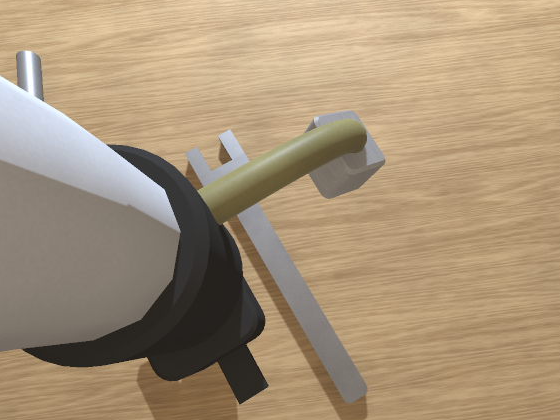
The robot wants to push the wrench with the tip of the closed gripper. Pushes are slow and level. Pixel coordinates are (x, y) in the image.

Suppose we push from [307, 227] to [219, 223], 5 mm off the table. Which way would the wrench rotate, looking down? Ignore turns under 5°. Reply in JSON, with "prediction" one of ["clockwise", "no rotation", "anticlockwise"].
{"prediction": "anticlockwise"}
